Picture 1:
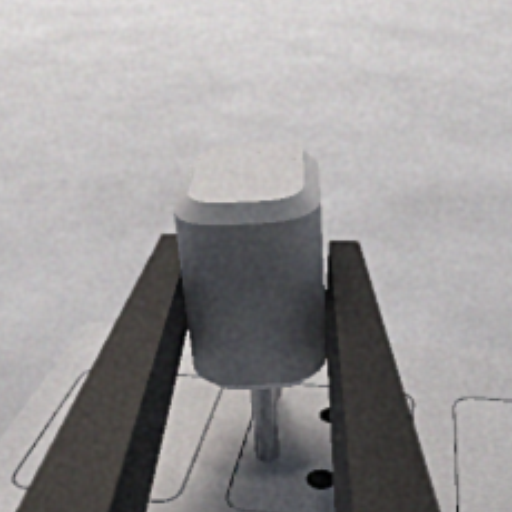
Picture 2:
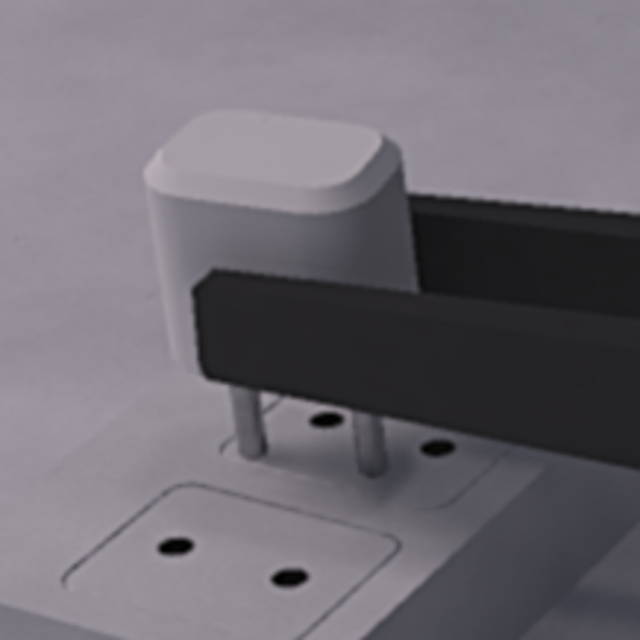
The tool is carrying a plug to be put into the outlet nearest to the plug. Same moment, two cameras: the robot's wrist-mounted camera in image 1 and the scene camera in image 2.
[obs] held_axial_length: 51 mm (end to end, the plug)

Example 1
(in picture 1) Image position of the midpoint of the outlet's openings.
(327, 445)
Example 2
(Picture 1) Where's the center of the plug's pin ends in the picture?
(269, 424)
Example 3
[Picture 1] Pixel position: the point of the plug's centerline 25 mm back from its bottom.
(260, 310)
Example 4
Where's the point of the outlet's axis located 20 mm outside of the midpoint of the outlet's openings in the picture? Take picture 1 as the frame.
(328, 353)
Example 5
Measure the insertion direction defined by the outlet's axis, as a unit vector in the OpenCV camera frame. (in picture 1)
[0.02, 0.89, 0.45]
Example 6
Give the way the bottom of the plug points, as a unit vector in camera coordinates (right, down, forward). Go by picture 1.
[0.06, 0.90, 0.44]
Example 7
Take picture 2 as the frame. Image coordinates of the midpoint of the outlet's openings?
(382, 434)
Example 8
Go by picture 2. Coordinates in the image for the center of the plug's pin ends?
(313, 462)
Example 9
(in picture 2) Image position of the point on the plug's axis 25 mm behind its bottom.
(293, 312)
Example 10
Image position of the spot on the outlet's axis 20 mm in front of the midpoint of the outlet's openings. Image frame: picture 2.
(371, 313)
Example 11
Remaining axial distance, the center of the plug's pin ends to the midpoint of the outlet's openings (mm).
0.3 mm
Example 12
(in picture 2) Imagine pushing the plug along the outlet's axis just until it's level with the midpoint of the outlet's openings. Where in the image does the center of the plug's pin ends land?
(313, 464)
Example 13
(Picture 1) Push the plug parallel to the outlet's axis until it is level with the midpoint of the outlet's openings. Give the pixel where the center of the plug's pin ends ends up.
(269, 426)
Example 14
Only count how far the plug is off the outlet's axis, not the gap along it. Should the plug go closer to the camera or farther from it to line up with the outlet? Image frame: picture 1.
Closer
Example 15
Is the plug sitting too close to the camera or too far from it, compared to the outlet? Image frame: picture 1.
Too far
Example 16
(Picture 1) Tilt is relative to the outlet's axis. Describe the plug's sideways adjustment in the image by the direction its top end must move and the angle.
Right, 3°
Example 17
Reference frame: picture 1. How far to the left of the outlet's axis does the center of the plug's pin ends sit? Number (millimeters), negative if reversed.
+10.8
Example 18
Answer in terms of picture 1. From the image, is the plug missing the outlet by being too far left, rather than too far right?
Yes
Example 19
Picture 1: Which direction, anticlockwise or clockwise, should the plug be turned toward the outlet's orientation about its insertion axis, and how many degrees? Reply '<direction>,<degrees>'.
clockwise,8
